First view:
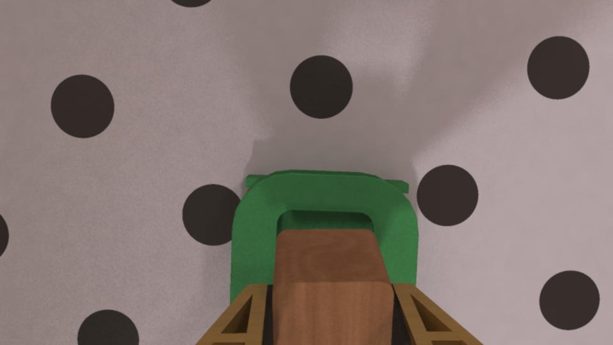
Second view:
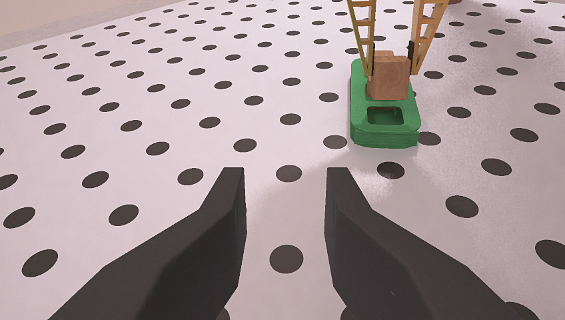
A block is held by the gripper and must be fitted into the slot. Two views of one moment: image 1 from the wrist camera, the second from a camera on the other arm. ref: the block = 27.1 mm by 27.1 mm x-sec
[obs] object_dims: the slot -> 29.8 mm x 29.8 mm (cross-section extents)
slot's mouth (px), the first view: (324, 259)
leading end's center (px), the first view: (325, 274)
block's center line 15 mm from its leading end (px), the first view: (328, 302)
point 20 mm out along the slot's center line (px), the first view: (327, 276)
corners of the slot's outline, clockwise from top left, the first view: (277, 209), (374, 213), (370, 308), (273, 305)
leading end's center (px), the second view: (387, 95)
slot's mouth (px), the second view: (385, 114)
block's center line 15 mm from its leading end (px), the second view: (389, 77)
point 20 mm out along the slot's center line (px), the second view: (387, 93)
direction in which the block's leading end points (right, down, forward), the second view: [0.04, 0.91, 0.42]
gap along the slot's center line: 18.2 mm
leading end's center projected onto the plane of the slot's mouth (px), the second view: (385, 114)
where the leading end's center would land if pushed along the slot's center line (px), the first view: (322, 259)

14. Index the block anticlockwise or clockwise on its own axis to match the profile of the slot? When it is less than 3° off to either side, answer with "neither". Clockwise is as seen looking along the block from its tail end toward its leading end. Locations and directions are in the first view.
neither

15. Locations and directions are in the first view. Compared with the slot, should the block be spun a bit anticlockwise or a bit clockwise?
clockwise

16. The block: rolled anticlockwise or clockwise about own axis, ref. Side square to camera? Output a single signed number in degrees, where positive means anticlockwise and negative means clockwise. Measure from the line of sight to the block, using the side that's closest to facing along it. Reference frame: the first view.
-6

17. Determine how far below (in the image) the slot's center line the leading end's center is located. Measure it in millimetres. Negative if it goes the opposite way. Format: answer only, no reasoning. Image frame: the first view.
-0.1

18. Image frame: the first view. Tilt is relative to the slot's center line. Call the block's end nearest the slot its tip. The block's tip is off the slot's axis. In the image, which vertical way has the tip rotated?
Up

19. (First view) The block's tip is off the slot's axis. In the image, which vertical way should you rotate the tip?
Down

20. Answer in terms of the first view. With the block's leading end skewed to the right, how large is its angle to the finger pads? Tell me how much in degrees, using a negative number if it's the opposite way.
0
